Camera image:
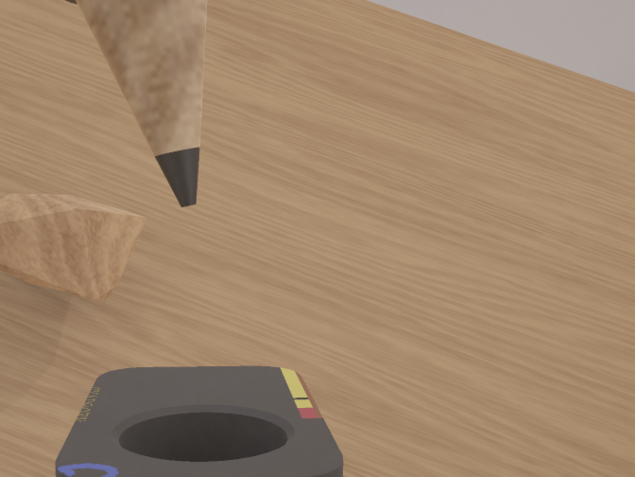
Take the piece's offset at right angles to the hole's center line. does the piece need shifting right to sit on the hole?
yes
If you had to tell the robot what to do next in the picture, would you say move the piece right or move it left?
I'd say move it right.
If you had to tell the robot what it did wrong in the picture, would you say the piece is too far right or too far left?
I'd say it's too far left.
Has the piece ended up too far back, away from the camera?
Yes
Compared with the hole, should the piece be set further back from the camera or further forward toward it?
Further forward
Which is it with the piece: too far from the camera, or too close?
Too far from the camera, 5.7 mm.
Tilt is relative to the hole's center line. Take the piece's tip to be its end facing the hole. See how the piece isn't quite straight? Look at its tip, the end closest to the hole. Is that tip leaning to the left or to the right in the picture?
Right
